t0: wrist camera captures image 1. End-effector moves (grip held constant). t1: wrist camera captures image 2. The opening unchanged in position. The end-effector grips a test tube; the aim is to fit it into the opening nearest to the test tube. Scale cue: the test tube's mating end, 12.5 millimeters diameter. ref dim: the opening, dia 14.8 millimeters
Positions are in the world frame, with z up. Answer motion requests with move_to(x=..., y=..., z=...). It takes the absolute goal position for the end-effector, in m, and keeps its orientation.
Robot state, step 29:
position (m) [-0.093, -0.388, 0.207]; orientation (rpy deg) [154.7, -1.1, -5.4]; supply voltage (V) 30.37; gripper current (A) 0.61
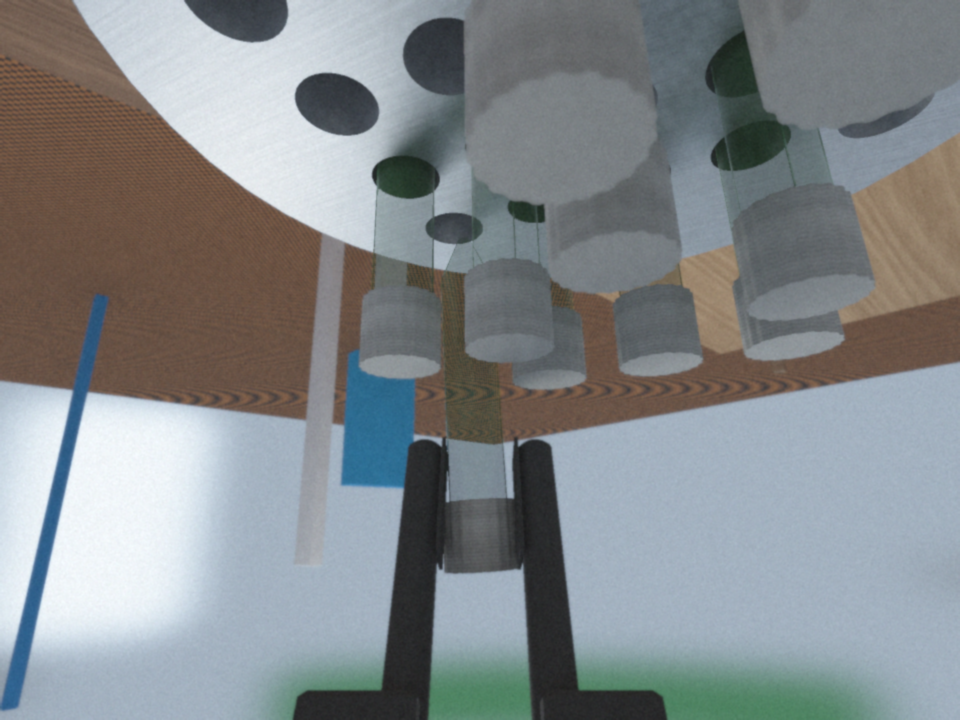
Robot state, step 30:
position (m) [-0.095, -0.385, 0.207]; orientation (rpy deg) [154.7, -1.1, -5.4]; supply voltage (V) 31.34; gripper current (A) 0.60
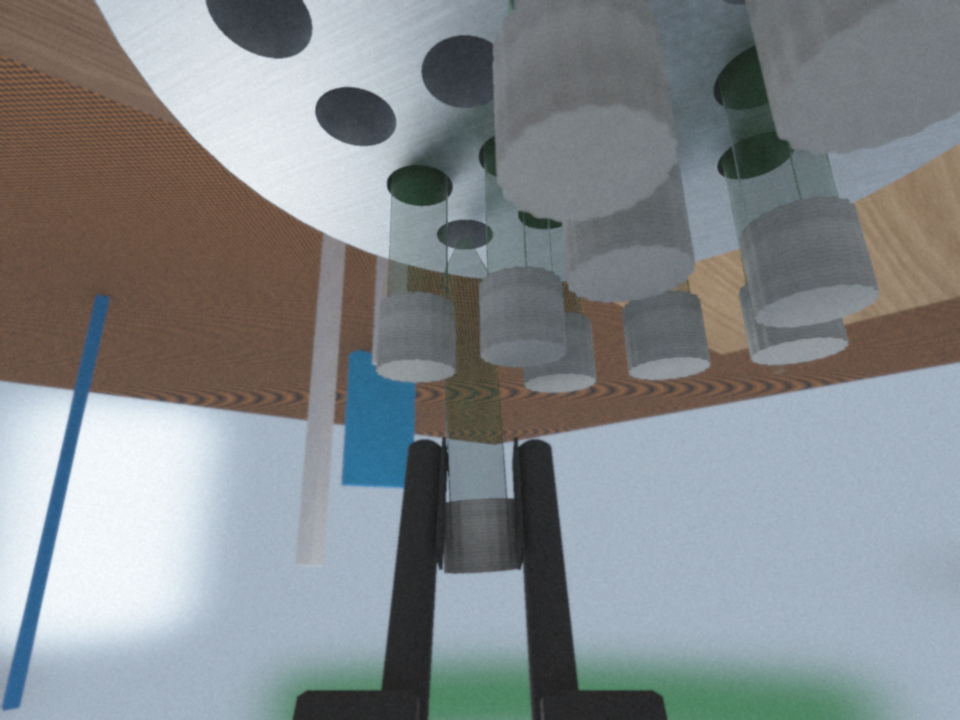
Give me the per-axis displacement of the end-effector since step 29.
[-0.002, 0.003, 0.000]

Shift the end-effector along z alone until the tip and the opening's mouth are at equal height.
move_to(x=-0.095, y=-0.385, z=0.203)

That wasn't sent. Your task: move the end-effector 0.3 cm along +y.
move_to(x=-0.095, y=-0.382, z=0.207)
